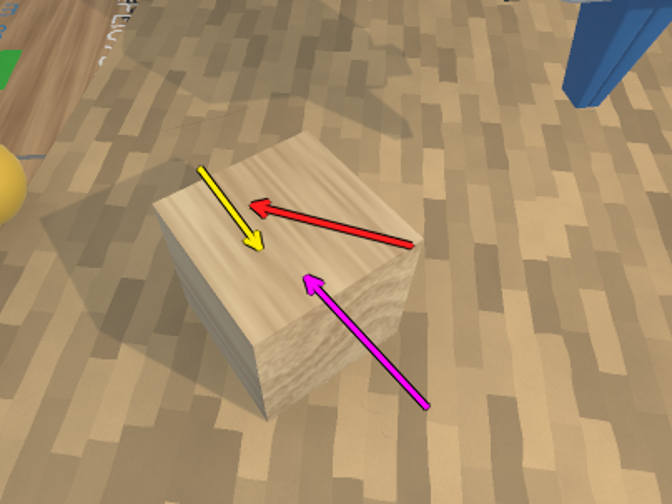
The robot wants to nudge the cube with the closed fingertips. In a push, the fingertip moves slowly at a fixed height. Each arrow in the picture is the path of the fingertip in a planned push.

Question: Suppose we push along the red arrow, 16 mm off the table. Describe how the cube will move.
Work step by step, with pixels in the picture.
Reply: The push goes from (410, 245) to (253, 205).
In the picture, it goes mostly left.
The center of mass is at (287, 274). Projected to the push's height, it's at (289, 296).
The push's line passes above the center of mass.
Pushing left, above the center of mass, turns it counterclockwise.
Answer: It slides, and turns counterclockwise by about 30° (seen from above).
